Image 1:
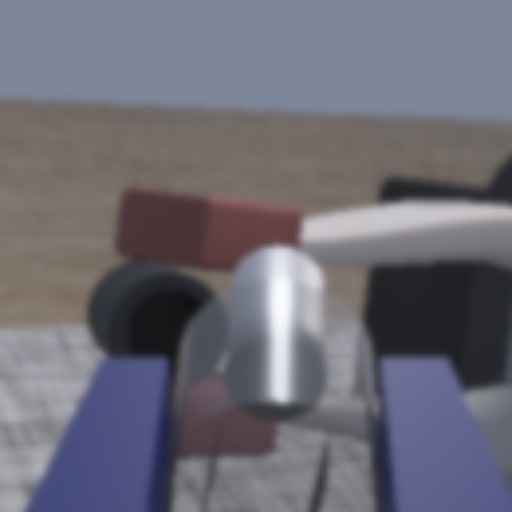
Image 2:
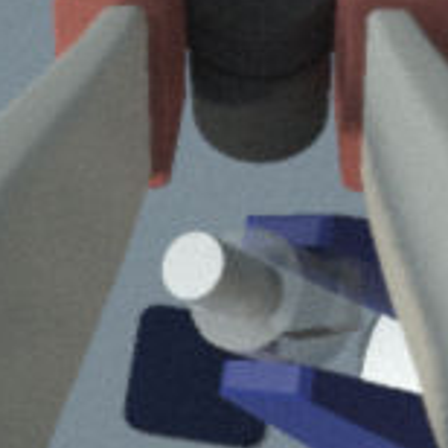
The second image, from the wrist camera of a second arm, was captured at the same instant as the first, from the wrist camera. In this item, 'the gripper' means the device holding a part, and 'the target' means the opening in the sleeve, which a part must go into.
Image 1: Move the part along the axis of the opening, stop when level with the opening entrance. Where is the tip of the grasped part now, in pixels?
(212, 264)

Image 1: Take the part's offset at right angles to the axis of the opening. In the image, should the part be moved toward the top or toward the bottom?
Bottom

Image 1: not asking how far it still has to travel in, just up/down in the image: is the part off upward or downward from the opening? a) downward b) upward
b

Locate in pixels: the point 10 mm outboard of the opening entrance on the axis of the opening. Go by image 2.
(261, 153)

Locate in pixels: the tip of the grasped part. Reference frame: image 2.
(192, 265)

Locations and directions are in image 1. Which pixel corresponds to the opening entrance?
(170, 332)

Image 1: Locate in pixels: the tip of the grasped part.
(277, 285)

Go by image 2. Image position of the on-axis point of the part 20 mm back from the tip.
(258, 295)

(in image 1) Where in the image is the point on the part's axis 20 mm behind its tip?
(275, 388)

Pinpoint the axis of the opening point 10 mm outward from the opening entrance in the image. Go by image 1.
(185, 341)

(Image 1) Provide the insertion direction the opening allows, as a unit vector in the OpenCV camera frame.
[-0.27, 0.00, 0.96]

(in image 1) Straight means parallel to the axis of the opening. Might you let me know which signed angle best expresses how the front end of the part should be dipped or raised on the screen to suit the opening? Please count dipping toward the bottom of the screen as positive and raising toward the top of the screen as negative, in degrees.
+25°

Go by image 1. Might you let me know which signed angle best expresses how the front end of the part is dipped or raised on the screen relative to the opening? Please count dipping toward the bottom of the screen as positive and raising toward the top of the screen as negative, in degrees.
-25°

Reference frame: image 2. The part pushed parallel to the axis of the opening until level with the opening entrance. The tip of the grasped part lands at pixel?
(177, 137)

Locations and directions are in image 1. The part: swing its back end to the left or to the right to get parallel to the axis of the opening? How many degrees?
15° right

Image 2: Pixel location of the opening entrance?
(260, 108)

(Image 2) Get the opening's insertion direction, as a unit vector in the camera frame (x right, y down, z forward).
[0.02, -0.70, -0.72]

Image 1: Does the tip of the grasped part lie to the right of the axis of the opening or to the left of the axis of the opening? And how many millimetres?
6 mm right

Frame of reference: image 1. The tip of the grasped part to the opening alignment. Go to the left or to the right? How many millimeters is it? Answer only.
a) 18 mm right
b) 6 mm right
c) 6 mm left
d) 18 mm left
c

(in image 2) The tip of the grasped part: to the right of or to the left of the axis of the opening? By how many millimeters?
10 mm left

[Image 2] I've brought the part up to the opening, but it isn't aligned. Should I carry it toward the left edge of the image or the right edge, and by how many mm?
The right edge, 10 mm

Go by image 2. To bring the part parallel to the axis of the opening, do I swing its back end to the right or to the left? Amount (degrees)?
28° left

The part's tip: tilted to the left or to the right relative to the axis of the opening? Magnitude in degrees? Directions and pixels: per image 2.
28° left
